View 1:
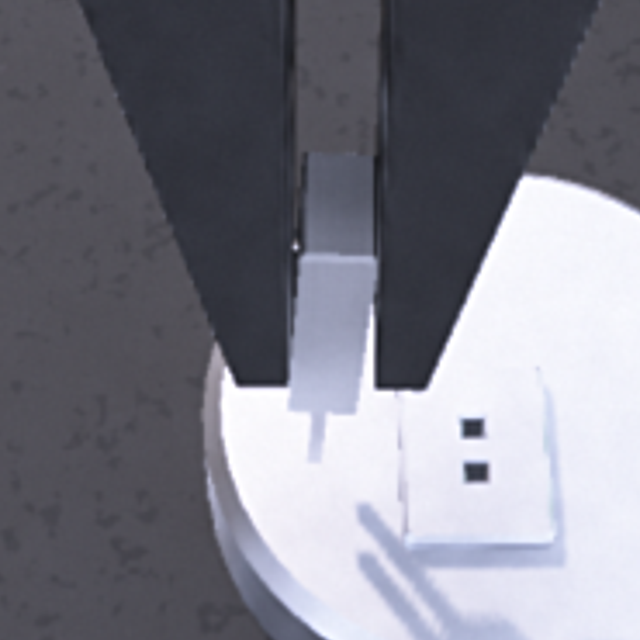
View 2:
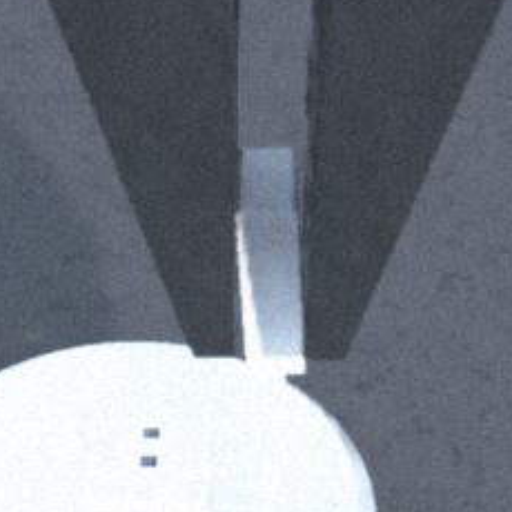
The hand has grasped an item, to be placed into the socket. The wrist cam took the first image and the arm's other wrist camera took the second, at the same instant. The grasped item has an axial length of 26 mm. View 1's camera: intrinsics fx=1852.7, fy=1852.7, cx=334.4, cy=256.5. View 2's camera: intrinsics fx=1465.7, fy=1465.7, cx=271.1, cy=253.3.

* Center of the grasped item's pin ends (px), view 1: (314, 434)
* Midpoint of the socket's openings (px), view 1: (474, 448)
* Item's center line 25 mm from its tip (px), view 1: (339, 215)
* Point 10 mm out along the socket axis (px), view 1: (486, 380)
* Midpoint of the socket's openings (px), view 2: (149, 444)
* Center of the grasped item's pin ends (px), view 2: (280, 415)
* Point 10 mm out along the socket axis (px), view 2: (145, 358)
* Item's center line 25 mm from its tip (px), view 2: (267, 189)
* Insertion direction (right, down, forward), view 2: [-0.01, 0.80, 0.60]
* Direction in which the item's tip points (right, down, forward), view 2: [0.04, 0.76, 0.65]
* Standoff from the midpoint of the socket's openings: 3.1 mm
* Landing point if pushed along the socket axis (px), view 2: (279, 441)
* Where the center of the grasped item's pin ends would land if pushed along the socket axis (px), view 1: (314, 454)
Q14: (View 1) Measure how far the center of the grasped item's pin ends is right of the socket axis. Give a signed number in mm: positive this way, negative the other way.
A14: -11.3
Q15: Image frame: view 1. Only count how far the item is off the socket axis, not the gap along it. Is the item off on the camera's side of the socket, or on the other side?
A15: the camera's side
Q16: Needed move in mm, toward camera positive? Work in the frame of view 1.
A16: -1.6 mm
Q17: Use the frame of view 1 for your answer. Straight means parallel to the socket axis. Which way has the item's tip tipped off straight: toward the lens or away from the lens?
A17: Toward the lens, by 4°.
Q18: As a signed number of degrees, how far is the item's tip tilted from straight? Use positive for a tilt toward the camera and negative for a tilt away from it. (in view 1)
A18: +4°
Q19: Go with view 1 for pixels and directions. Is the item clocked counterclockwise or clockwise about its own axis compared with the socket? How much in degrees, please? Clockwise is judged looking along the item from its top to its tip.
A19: Clockwise, 1°
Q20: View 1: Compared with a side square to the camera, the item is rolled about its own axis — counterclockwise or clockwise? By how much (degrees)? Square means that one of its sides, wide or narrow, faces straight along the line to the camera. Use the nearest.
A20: Counterclockwise, 4°
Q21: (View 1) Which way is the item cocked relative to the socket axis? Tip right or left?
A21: Left
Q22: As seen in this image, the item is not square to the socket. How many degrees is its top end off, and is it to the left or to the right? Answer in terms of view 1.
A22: 3 degrees, to the right
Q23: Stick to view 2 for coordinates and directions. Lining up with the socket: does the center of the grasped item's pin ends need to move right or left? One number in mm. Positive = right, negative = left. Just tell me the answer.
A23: -11.4
